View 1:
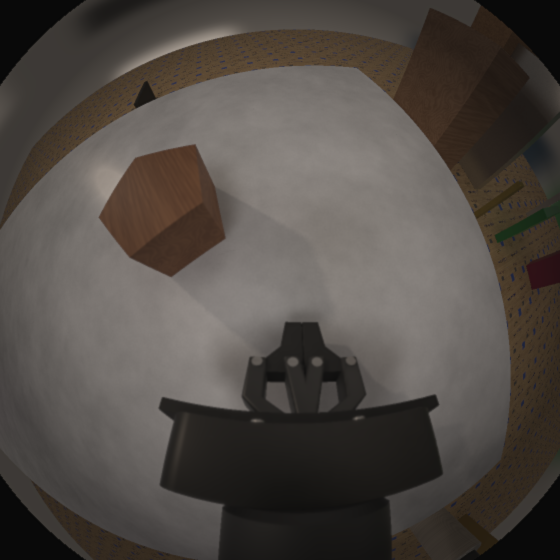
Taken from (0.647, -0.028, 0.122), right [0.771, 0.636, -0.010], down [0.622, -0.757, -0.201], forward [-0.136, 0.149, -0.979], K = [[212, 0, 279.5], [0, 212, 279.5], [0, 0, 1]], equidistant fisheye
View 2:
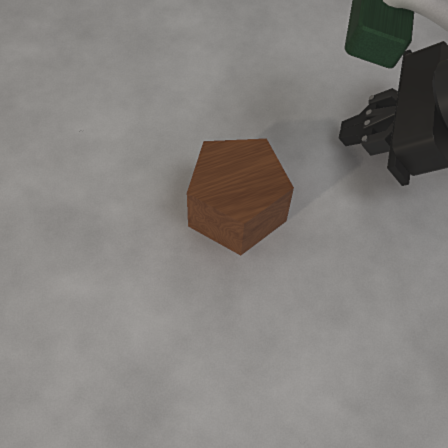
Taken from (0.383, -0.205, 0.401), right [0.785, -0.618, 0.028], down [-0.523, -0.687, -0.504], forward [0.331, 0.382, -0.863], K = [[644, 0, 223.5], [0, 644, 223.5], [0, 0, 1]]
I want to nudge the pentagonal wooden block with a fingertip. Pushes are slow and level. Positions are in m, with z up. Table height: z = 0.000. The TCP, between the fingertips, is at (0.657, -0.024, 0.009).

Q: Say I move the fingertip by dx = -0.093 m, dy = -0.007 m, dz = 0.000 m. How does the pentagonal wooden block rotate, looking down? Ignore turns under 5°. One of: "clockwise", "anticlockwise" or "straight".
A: clockwise
